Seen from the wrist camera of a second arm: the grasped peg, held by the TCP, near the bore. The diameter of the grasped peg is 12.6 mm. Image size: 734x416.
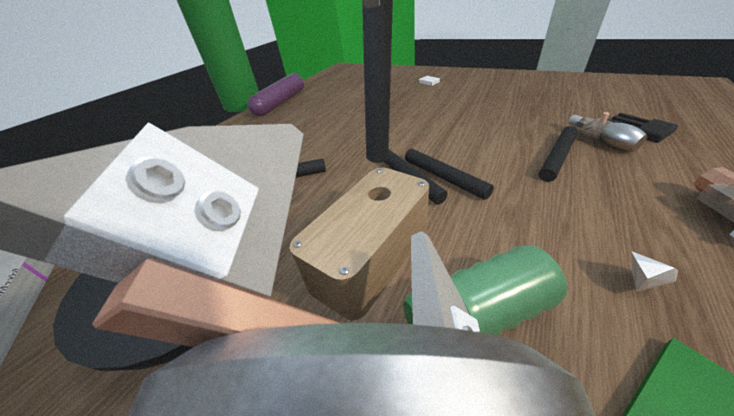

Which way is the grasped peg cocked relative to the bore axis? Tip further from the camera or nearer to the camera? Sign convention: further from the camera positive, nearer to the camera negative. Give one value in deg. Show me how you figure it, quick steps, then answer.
Tip at (377, 158)
50 mm back along its center line: (377, 60)
If it were straight, that would be at (368, 61)
The difference has a component of 0.9 px further from the camera
At about 0.57 px/mm, that's 0.9 / 0.57 = 1.6 mm
Its top leans asin(1.6 / 50) = 2° that way, so its tip points nearer to the camera
Final answer: -2
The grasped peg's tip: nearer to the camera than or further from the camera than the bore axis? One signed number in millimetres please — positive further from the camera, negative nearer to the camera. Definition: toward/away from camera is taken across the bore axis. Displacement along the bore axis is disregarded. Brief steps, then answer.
Tip at (377, 158), bore at (379, 193)
Gap along the axis ≈ 21.4 mm
Pushed straight in, it lands at (380, 188)
Its miss has a component of 4.9 px further from the camera
Scale that way ≈ 1.0 px/mm
Offset = 4.9 / 1.0 = 4.9 mm
Final answer: 4.9
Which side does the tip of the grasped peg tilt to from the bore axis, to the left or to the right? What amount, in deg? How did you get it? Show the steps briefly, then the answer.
Tip at (377, 158)
50 mm back along its center line: (377, 60)
If it were straight, that would be at (368, 61)
The difference has a component of 9.2 px to the right
At about 2.21 px/mm, that's 9.2 / 2.21 = 4.2 mm
Its top leans asin(4.2 / 50) = 5° that way, so its tip points to the left
Final answer: 5° left
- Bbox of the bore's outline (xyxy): [368, 186, 390, 200]
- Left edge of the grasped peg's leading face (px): (367, 158)
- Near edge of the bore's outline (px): (379, 200)
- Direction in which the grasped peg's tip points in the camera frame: [0.01, 0.78, 0.62]
